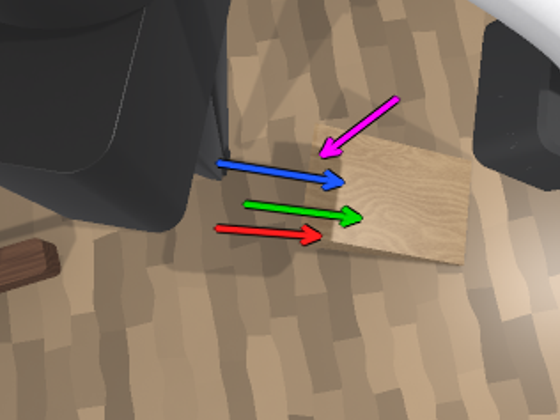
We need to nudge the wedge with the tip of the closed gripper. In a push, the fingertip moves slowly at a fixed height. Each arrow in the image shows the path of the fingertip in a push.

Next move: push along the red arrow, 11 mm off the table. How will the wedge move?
It slides, and turns counterclockwise by about 10° (seen from above).
